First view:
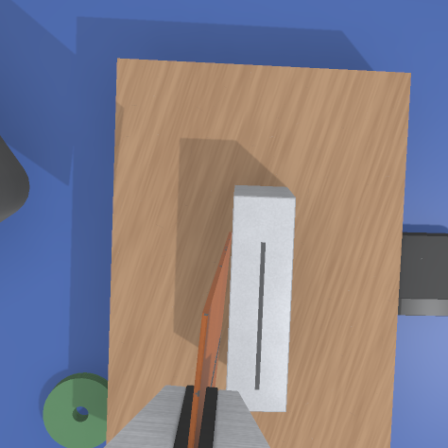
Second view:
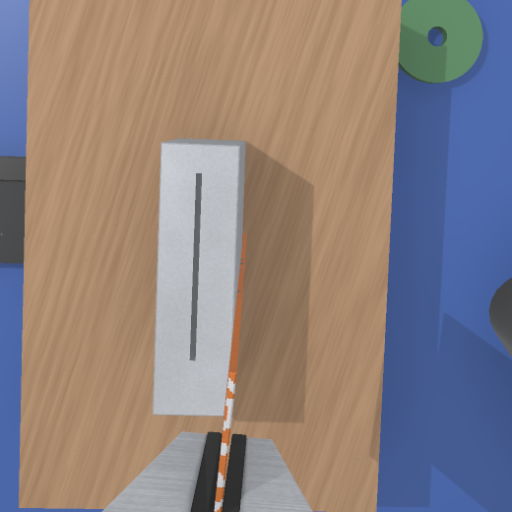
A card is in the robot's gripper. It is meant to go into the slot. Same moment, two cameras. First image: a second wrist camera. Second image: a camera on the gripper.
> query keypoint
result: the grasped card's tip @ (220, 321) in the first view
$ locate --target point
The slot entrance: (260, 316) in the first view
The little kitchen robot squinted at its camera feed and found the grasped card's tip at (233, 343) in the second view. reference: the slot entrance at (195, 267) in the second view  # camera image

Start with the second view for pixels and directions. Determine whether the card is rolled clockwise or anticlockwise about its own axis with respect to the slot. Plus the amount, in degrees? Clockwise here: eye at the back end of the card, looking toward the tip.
4 degrees clockwise

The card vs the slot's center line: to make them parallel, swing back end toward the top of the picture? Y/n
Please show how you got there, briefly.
Tip at (233, 343)
50 mm back along its center line: (223, 444)
If it were straight, that would be at (215, 436)
The difference has a component of 8.8 px toward the bottom of the picture
At about 5.71 px/mm, that's 8.8 / 5.71 = 1.5 mm
Its back end leans asin(1.5 / 50) = 2° that way, so its tip points toward the top of the picture
Answer: Yes

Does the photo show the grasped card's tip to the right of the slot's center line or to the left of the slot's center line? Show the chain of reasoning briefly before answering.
Tip at (233, 343), slot at (195, 267)
Gap along the axis ≈ 36.9 mm
Pushed straight in, it lands at (240, 303)
Its miss has a component of 44.8 px to the right
Scale that way ≈ 3.46 px/mm
Offset = 44.8 / 3.46 = 12.9 mm
Answer: Right

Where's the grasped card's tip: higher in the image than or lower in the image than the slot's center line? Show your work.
Tip at (233, 343), slot at (195, 267)
Gap along the axis ≈ 36.9 mm
Pushed straight in, it lands at (240, 303)
Its miss has a component of 36.7 px toward the bottom of the picture
Scale that way ≈ 3.4 px/mm
Offset = 36.7 / 3.4 = 10.8 mm
Answer: Lower

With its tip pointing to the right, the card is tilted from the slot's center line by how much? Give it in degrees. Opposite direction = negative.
-1

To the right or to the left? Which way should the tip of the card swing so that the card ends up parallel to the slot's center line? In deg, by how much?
1 degree right
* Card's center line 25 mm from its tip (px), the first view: (214, 350)
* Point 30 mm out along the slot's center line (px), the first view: (263, 347)
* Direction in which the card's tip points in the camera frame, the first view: [-0.03, -0.03, 1.00]
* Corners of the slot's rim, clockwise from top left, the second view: (196, 175), (201, 175), (195, 358), (189, 358)
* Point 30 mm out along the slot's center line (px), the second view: (182, 293)
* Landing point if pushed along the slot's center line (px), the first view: (224, 287)
